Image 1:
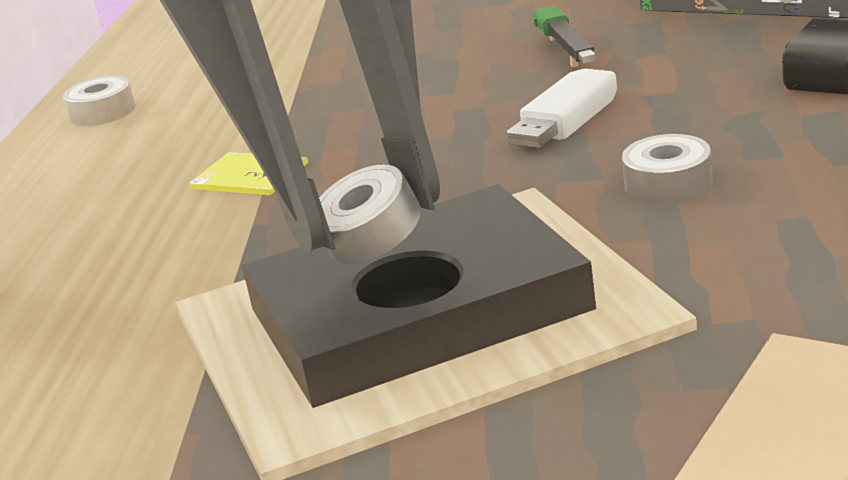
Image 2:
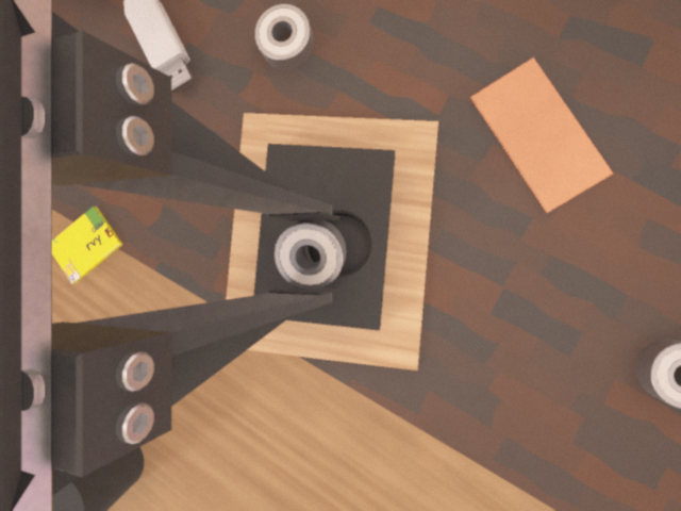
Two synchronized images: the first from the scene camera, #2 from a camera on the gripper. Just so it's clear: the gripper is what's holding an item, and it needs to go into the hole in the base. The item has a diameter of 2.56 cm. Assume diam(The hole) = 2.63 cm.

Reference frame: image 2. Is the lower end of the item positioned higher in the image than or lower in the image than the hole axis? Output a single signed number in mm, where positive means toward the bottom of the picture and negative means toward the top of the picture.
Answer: +3.1

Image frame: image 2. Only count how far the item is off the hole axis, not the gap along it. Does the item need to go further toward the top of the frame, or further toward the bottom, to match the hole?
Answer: Further toward the top

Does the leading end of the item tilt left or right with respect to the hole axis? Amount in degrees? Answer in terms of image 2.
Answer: right, 1°

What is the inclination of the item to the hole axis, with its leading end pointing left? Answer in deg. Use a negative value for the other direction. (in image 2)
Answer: -1

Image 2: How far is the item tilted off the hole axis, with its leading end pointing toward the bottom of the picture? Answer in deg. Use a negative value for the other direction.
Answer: -18
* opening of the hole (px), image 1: (407, 278)
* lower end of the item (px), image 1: (374, 228)
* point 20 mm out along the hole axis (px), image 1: (394, 206)
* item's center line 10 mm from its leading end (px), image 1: (356, 198)
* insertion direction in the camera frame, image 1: [0.15, 0.87, 0.46]
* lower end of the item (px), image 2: (313, 250)
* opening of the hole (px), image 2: (337, 243)
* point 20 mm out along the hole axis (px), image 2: (330, 240)
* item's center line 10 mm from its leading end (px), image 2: (308, 257)
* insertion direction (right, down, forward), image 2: [0.12, 0.03, 0.99]
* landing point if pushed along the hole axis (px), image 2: (319, 251)
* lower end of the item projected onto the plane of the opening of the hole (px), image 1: (382, 270)
